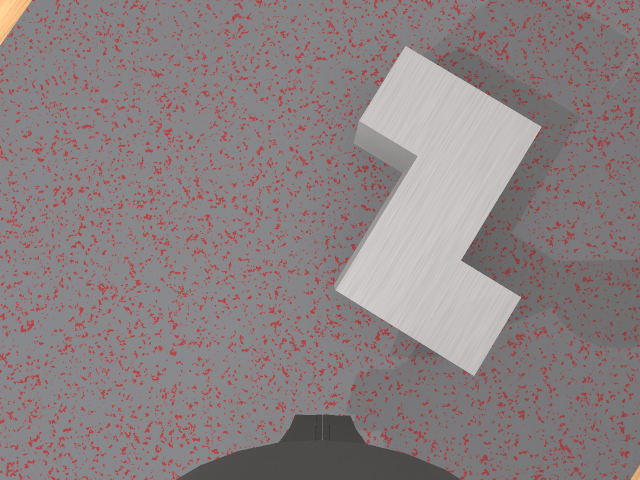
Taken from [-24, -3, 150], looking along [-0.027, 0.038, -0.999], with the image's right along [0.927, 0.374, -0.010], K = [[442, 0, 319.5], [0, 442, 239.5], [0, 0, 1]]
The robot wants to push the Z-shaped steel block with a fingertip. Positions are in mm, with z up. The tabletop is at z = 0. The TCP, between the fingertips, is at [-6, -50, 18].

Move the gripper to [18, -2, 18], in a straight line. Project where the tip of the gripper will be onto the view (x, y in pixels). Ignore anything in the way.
[459, 309]

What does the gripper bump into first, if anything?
The Z-shaped steel block

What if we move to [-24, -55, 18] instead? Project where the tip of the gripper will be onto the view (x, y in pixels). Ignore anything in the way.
[260, 423]

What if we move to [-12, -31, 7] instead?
[328, 354]

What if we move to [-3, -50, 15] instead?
[331, 429]
